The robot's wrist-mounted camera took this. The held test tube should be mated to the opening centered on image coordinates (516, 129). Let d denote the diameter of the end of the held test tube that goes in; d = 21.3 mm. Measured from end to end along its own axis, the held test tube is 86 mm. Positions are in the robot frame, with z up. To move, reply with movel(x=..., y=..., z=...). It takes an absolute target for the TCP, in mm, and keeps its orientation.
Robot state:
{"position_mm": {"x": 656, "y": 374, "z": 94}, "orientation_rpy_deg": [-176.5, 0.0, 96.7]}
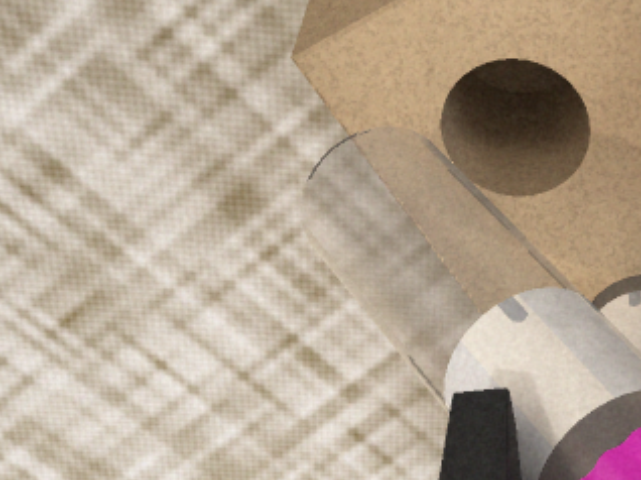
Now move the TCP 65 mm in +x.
movel(x=721, y=374, z=94)

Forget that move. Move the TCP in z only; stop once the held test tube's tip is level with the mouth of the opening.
movel(x=656, y=374, z=71)
